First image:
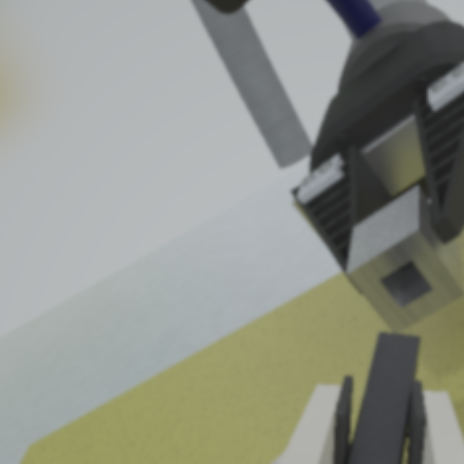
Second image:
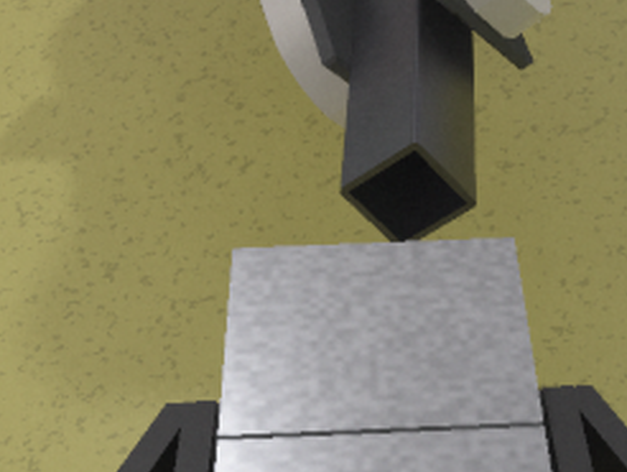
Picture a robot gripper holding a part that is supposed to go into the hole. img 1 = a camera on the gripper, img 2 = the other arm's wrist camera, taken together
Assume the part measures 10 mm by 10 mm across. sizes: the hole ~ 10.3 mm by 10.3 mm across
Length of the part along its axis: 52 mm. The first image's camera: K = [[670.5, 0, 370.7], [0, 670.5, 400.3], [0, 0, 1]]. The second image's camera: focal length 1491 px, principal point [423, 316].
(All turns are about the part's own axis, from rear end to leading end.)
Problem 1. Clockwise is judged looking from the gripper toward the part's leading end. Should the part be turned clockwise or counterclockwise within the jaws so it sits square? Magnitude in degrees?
0 degrees

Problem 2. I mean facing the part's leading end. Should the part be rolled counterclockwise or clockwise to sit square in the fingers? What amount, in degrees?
0 degrees

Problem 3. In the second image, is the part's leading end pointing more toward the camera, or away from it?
Toward
